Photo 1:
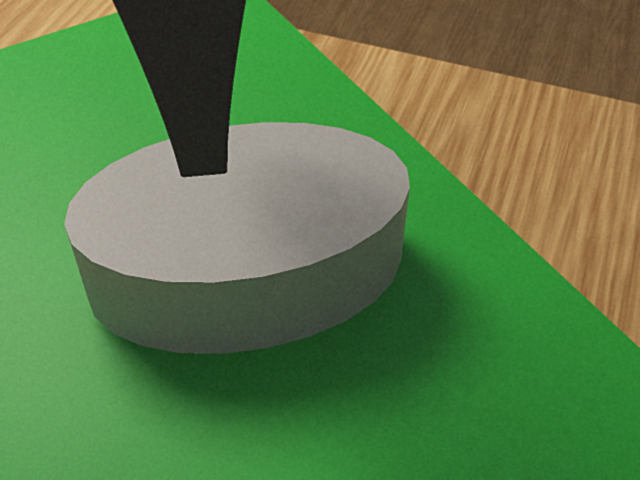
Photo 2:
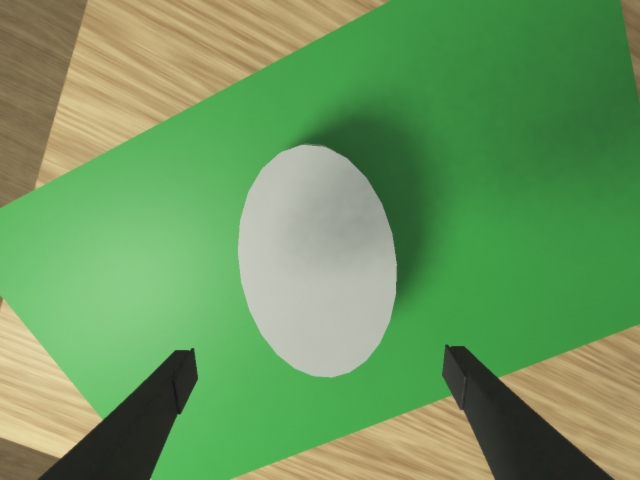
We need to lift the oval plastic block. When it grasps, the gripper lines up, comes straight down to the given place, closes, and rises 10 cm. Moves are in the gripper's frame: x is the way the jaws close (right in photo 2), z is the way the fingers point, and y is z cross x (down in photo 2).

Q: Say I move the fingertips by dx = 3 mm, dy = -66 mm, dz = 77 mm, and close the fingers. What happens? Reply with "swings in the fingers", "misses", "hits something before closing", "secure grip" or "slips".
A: slips

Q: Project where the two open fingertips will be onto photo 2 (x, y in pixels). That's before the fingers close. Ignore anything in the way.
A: (236, 168) and (410, 166)

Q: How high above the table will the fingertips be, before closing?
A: 29 mm
